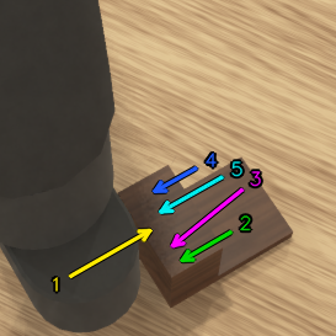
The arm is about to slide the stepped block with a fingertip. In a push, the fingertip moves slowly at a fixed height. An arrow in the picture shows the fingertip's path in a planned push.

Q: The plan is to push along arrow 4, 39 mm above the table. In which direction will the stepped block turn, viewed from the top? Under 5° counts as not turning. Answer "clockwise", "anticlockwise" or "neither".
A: anticlockwise
